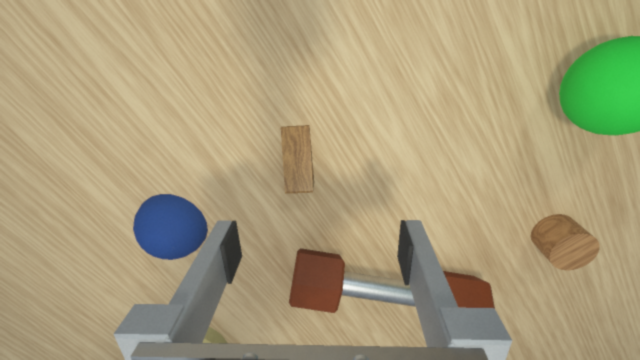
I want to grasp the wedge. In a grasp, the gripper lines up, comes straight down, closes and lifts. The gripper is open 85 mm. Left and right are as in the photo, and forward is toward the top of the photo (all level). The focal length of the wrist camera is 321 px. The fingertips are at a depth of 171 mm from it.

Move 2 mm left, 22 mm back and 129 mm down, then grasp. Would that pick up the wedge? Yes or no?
Yes

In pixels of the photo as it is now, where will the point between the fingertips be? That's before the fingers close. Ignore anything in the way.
[322, 173]
